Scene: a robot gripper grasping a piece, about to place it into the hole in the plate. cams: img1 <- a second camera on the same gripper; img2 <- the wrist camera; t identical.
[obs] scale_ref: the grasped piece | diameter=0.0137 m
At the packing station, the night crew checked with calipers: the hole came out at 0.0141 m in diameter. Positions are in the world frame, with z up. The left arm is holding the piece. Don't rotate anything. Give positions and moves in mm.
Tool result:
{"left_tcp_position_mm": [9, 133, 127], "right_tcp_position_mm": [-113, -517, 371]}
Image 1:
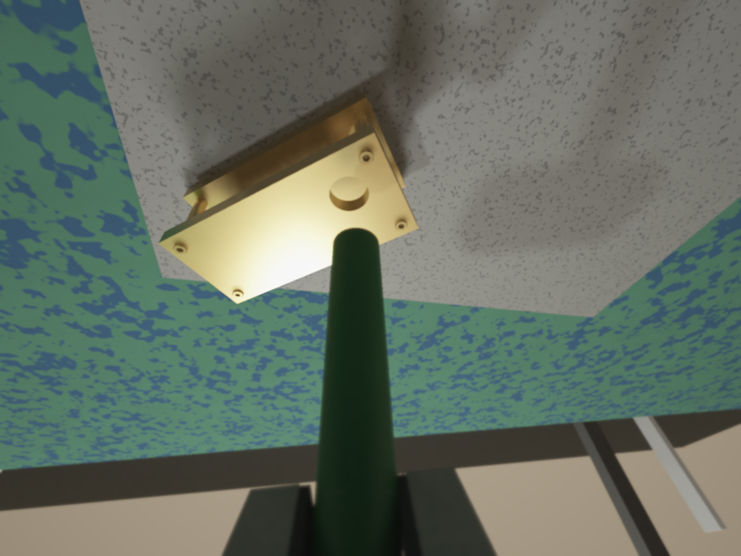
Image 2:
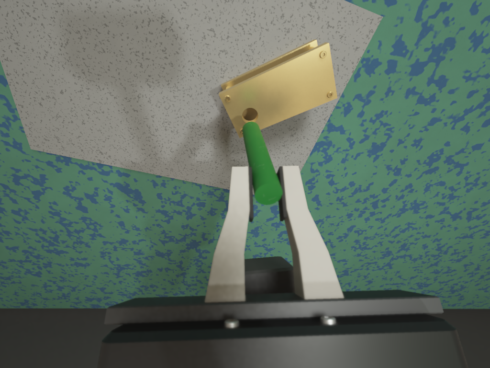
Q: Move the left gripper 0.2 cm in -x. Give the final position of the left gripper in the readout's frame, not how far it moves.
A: [7, 133, 127]
